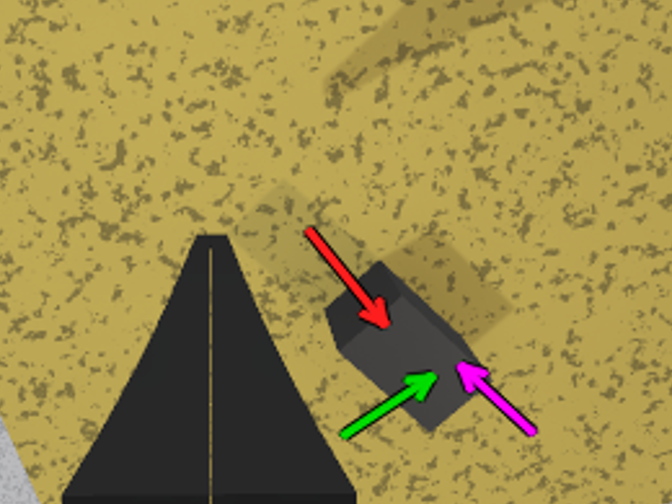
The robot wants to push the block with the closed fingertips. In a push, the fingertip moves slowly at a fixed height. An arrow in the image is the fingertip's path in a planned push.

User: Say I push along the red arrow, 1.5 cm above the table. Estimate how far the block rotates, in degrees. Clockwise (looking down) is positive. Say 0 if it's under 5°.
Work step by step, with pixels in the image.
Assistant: The push goes from (309, 231) to (384, 323).
In the image, it goes mostly down.
The center of mass is at (403, 343). Projected to the push's height, it's at (410, 355).
The push's line passes through the center of mass.
Pushing down, through the center of mass, slides it with almost no turn.
Answer: 0
